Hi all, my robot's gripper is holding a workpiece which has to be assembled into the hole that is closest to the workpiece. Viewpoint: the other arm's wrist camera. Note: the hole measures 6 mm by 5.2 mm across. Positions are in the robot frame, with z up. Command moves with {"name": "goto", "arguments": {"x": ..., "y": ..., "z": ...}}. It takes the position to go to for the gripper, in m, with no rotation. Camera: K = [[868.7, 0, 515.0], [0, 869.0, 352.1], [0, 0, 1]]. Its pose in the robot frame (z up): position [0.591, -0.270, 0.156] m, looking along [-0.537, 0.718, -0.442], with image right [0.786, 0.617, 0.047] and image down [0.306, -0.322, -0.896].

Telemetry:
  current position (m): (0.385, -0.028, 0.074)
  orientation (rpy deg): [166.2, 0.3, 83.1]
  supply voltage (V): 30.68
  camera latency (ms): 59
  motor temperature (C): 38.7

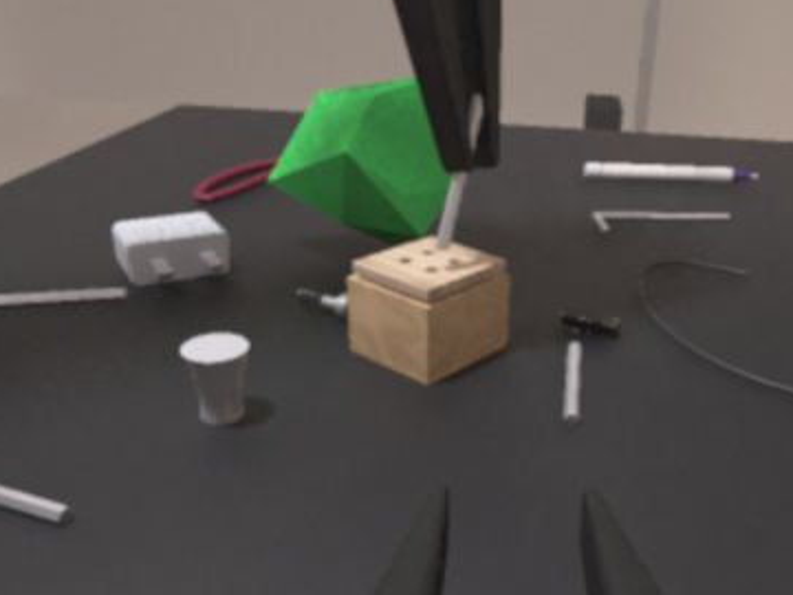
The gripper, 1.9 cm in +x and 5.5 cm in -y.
{"name": "goto", "arguments": {"x": 0.404, "y": -0.083, "z": 0.074}}
